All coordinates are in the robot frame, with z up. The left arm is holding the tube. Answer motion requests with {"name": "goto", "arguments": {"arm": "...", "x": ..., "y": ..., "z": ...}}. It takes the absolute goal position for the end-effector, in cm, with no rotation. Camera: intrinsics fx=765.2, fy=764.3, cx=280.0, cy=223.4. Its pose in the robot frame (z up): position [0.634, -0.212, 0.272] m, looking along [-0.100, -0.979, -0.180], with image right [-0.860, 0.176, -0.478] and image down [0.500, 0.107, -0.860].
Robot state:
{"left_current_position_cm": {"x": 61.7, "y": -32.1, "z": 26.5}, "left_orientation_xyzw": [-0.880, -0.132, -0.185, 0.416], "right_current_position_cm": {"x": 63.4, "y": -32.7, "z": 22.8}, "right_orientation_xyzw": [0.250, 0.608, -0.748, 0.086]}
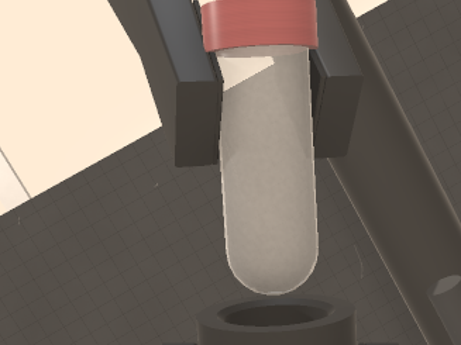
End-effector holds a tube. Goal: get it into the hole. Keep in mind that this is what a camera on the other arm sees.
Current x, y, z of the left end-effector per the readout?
{"x": 61.7, "y": -32.1, "z": 26.5}
